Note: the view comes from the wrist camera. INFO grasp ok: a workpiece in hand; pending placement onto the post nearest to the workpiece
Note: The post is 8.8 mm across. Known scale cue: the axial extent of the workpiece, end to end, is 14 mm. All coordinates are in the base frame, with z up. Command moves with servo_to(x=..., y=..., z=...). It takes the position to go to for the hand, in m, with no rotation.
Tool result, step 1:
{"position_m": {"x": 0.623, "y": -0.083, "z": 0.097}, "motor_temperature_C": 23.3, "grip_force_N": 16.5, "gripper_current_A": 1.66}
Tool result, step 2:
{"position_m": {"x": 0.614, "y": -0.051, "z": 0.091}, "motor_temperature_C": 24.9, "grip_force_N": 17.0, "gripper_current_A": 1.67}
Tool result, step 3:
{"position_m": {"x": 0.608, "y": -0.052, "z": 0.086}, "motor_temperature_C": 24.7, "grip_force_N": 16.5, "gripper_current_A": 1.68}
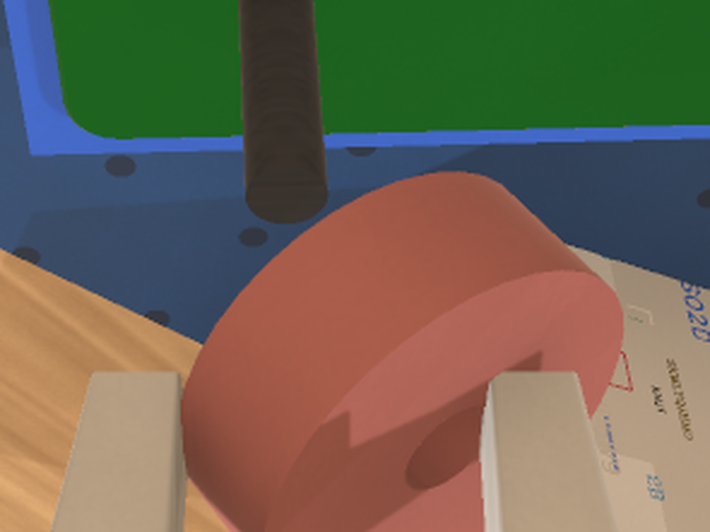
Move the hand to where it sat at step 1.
servo_to(x=0.623, y=-0.083, z=0.097)

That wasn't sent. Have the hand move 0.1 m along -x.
servo_to(x=0.508, y=-0.052, z=0.086)

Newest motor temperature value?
24.7 C
